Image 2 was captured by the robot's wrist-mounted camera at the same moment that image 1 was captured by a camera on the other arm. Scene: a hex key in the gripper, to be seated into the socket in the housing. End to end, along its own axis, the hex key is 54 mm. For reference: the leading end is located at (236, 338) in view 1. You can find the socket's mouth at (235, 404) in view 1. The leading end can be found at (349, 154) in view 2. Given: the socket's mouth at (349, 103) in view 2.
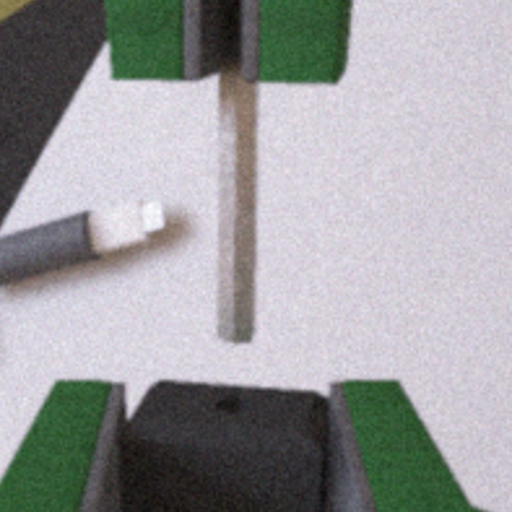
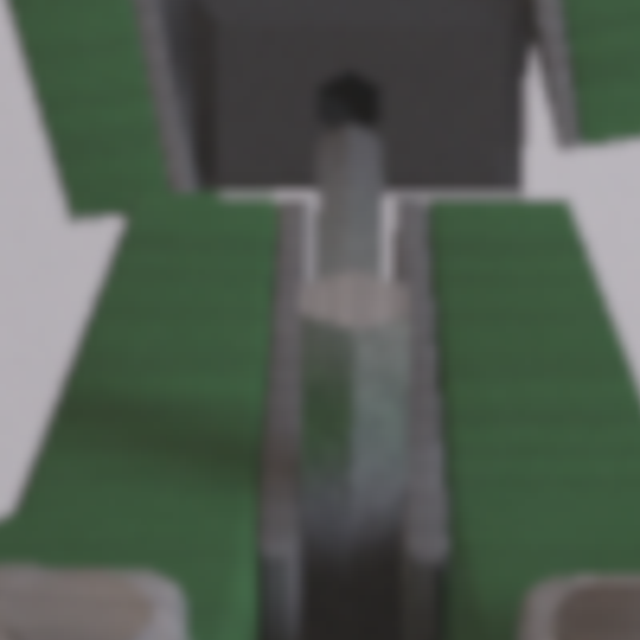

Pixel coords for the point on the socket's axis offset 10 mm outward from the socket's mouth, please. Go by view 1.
(236, 317)

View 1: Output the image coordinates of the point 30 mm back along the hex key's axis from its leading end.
(239, 49)

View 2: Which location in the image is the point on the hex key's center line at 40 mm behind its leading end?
(347, 536)

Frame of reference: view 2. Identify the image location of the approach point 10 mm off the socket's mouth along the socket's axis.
(349, 171)

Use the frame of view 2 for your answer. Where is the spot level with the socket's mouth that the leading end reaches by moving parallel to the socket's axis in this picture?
(349, 103)

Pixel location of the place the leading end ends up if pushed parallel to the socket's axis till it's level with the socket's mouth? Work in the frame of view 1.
(235, 404)

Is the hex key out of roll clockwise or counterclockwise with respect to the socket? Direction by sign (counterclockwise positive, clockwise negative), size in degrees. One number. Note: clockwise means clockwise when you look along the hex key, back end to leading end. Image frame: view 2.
0
